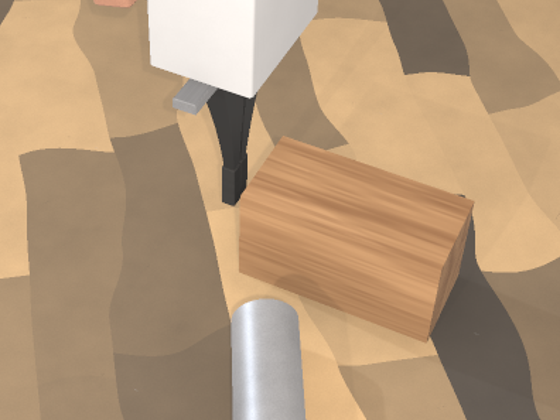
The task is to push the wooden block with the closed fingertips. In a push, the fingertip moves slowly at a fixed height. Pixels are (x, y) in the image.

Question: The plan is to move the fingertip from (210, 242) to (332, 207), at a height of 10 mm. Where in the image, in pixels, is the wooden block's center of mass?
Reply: (353, 237)

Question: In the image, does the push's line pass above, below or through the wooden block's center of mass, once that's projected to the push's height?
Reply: Above it

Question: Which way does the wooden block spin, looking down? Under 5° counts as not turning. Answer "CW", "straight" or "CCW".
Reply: CW
